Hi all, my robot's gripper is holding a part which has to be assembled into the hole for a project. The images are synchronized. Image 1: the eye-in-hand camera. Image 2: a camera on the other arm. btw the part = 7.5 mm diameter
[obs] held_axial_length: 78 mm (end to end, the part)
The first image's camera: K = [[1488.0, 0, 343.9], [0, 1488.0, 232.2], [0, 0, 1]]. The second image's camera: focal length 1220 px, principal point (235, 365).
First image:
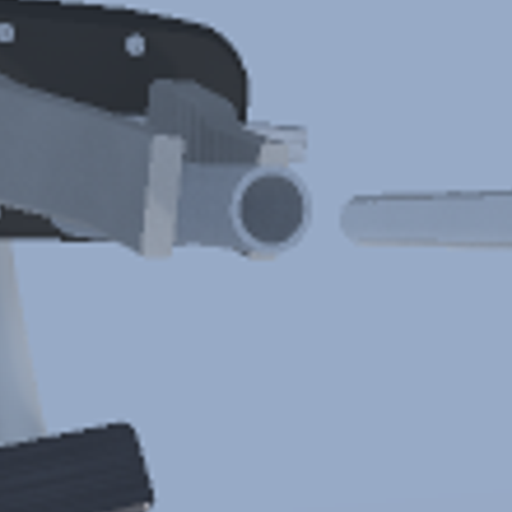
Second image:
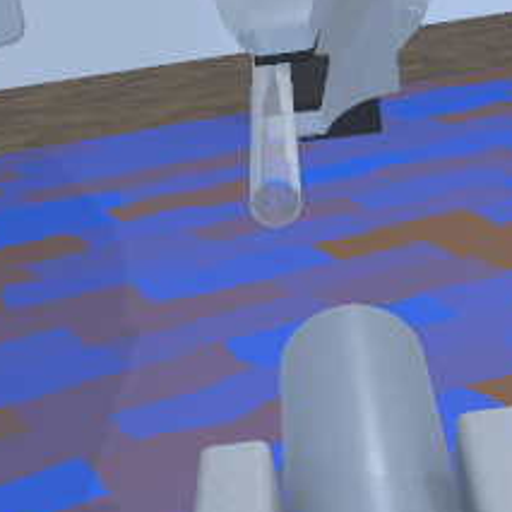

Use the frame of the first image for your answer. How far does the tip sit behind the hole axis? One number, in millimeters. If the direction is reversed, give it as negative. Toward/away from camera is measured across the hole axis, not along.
-8
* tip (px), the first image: (362, 220)
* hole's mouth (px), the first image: (272, 209)
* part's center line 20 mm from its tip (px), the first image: (433, 219)
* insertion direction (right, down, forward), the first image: [-0.47, -0.04, 0.88]
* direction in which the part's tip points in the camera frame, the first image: [-0.47, -0.01, 0.88]
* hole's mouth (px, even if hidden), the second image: (352, 368)
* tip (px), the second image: (275, 203)
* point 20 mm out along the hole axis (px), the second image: (340, 286)
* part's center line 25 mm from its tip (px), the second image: (273, 147)
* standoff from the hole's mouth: 48 mm
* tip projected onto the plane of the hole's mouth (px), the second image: (283, 372)
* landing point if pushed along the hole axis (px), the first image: (233, 211)
